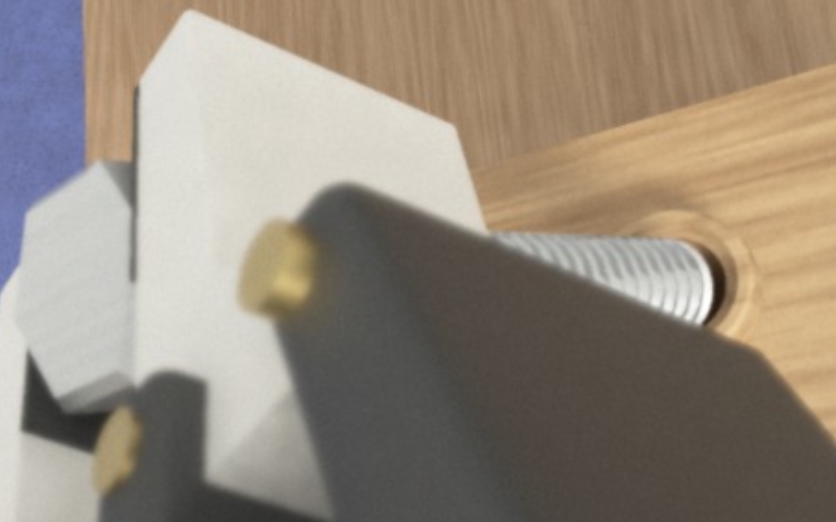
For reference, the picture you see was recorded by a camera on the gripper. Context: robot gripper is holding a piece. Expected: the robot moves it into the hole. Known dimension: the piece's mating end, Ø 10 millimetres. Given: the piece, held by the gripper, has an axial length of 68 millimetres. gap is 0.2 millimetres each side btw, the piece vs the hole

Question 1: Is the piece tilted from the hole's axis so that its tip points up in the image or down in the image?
up
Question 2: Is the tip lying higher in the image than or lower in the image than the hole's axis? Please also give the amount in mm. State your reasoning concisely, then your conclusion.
Tip at [669, 289], hole at [668, 283]
Gap along the axis ≈ 3.6 mm
Pushed straight in, it lands at [679, 298]
Its miss has a component of 16.2 px down in the image
Scale that way ≈ 9.82 px/mm
Offset = 16.2 / 9.82 = 1.6 mm
Answer: lower, 1.6 mm
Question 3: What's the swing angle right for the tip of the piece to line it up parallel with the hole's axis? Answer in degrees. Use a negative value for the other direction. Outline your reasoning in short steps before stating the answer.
Tip at [669, 289]
50 mm back along its center line: [270, 288]
If it were straight, that would be at [478, 101]
The difference has a component of 245.6 px left
At about 12.93 px/mm, that's 245.6 / 12.93 = 19.0 mm
Its upper end leans asin(19.0 / 50) = 22° that way, so its tip points right
Answer: -22
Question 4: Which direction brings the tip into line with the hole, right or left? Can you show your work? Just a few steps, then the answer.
Tip at [669, 289], hole at [668, 283]
Gap along the axis ≈ 3.6 mm
Pushed straight in, it lands at [679, 298]
Its miss has a component of 9.2 px right
Scale that way ≈ 10.54 px/mm
Offset = 9.2 / 10.54 = 0.9 mm
Answer: left
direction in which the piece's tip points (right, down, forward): [0.80, 0.01, 0.60]
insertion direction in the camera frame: [0.53, 0.28, 0.80]
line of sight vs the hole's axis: 21 degrees
